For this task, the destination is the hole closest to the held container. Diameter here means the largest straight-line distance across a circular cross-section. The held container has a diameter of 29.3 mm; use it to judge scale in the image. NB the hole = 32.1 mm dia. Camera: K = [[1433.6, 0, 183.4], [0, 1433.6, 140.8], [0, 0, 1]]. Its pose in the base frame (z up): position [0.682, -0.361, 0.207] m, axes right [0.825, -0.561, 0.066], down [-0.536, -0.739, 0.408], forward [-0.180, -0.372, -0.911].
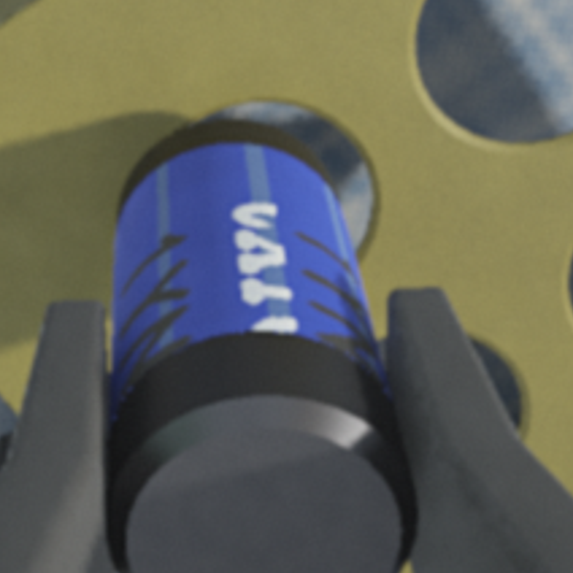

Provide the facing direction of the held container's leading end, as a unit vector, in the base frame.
[0.04, -0.01, -1.00]

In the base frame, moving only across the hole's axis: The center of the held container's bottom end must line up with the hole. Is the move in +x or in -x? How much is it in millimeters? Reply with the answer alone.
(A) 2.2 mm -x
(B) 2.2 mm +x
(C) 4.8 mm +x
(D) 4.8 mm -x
B

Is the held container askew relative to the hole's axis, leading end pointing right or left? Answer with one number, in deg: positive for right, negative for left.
+2.5

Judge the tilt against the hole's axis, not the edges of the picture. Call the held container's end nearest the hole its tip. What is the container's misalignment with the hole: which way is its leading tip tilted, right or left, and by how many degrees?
Right, 2.5 degrees

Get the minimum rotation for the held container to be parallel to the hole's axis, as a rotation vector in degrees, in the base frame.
[1, 3, 0]

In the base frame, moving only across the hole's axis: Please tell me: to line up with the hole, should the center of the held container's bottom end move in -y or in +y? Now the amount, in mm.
-y, 5.7 mm

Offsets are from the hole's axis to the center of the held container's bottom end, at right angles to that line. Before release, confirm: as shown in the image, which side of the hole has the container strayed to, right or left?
Left

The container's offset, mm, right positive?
-4.1 mm

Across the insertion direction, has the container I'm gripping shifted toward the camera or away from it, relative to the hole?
It has shifted toward the camera.
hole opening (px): (258, 212)
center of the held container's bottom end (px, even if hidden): (227, 213)
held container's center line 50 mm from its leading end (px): (253, 445)
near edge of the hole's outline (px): (235, 108)
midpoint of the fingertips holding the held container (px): (247, 381)
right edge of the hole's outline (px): (371, 186)
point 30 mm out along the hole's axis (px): (287, 326)
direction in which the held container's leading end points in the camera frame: [-0.02, -0.42, 0.91]
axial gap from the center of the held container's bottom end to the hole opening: 6.8 mm
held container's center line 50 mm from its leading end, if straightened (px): (273, 438)
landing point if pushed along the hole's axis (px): (222, 190)
